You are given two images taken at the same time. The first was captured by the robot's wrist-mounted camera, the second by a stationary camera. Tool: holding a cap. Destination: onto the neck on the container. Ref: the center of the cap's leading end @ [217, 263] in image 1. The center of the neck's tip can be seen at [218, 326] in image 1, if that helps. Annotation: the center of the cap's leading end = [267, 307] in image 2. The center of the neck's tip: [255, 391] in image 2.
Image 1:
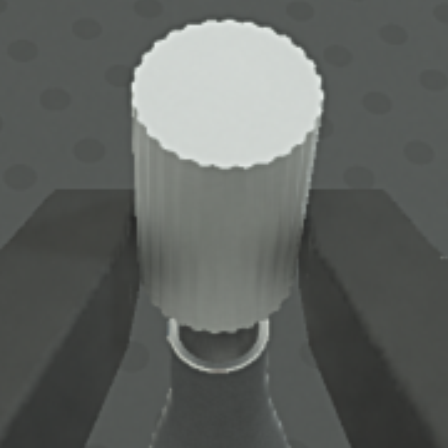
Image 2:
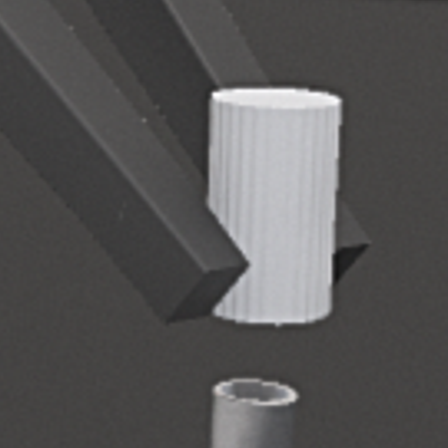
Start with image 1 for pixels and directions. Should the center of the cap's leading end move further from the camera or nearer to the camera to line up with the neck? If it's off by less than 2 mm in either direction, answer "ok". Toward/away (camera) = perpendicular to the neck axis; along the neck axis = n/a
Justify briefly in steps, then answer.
Image 1: leading end at [217, 263], neck at [218, 326]
Image 2: leading end at [267, 307], neck at [255, 391]
Let g be the gap along the axis, d the offset away from image 1's camera, and s the offset to the right in image 1
s ≈ -0.1 mm
In image 1 it looks 7.2 mm out along the axis: 0.51 g + 0.86 d = 7.2
In image 2 it looks 12.3 mm out along the axis: 0.96 g - 0.17 d - 0.21 s = 12.3
Solving: g = 12.9 mm, d = 0.7 mm
=> ok
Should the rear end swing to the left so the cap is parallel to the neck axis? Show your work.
Leading end at [217, 263]
30 mm back along its center line: [227, 95]
If it were straight, that would be at [215, 90]
The difference has a component of 11.7 px to the right
At about 10.54 px/mm, that's 11.7 / 10.54 = 1.1 mm
Its rear end leans asin(1.1 / 30) = 2° that way, so its leading end points to the left
=> yes
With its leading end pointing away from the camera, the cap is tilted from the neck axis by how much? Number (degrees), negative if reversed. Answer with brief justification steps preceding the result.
Leading end at [217, 263]
30 mm back along its center line: [227, 95]
If it were straight, that would be at [215, 90]
The difference has a component of 4.7 px nearer to the camera
At about 8.01 px/mm, that's 4.7 / 8.01 = 0.6 mm
Its rear end leans asin(0.6 / 30) = 1° that way, so its leading end points further from the camera
=> 1
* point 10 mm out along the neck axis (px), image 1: [218, 282]
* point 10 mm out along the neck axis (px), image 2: [260, 325]
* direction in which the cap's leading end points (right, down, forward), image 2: [-0.03, 0.96, 0.28]
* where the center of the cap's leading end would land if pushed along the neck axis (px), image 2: [260, 392]
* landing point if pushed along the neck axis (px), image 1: [217, 321]
